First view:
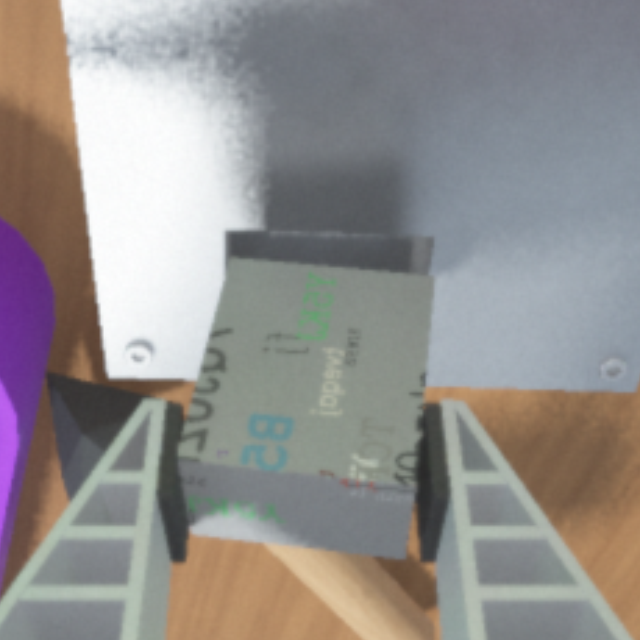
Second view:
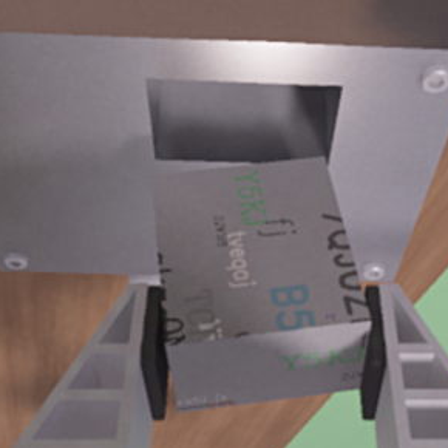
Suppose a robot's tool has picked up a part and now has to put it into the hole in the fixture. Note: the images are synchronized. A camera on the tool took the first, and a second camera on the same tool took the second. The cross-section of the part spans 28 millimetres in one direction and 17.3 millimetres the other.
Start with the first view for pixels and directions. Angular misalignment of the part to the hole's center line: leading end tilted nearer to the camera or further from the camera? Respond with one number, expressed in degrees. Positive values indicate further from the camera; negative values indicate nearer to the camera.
-11
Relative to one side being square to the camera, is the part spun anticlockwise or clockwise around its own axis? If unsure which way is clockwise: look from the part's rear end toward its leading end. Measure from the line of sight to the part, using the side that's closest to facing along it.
Anticlockwise
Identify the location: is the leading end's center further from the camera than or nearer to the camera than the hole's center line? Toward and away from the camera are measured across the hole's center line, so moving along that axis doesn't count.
Nearer
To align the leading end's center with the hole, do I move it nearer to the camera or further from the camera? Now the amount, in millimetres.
5.2 mm further
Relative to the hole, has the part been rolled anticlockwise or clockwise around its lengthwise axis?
Anticlockwise
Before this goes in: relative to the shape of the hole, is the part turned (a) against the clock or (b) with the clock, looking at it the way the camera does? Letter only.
a
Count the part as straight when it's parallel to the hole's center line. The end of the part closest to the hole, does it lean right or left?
It leans right.
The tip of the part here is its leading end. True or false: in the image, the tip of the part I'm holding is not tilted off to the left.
True
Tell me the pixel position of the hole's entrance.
[325, 290]
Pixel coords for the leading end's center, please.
[330, 310]
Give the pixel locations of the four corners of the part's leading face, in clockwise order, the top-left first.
[229, 256], [435, 275], [424, 360], [238, 341]
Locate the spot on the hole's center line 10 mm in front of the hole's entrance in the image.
[327, 329]
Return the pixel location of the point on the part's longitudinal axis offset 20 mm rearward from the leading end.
[311, 422]
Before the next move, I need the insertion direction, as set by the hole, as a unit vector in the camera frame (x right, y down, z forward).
[-0.01, -0.69, 0.73]
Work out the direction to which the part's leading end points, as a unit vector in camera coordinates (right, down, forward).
[0.14, -0.81, 0.58]
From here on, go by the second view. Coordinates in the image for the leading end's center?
[240, 204]
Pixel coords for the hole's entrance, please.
[243, 125]
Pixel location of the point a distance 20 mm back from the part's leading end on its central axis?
[256, 295]
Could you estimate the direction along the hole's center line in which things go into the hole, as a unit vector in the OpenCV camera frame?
[0.01, -0.89, 0.45]
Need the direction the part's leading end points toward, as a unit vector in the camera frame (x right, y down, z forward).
[-0.14, -0.78, 0.60]
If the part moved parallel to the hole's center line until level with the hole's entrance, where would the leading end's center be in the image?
[241, 144]
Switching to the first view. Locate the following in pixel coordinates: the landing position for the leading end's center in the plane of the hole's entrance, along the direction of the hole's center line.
[328, 262]
